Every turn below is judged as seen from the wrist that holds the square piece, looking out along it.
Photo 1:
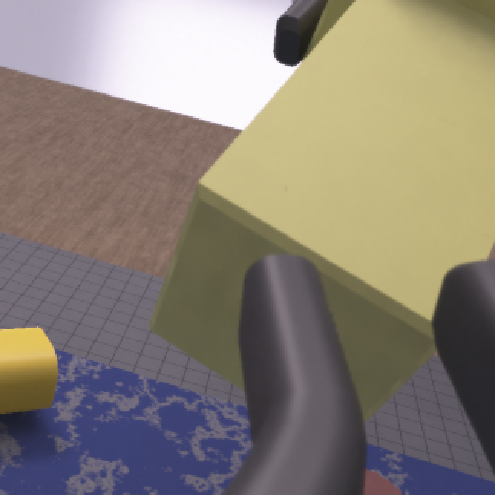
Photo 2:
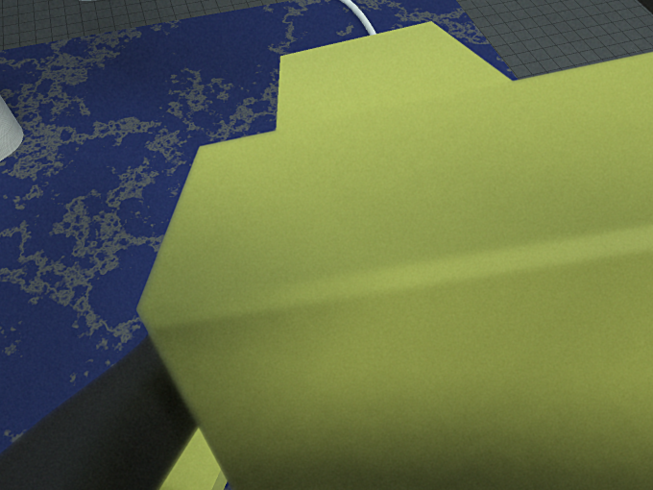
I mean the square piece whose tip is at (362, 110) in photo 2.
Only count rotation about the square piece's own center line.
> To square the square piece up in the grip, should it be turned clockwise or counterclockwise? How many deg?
13 deg clockwise
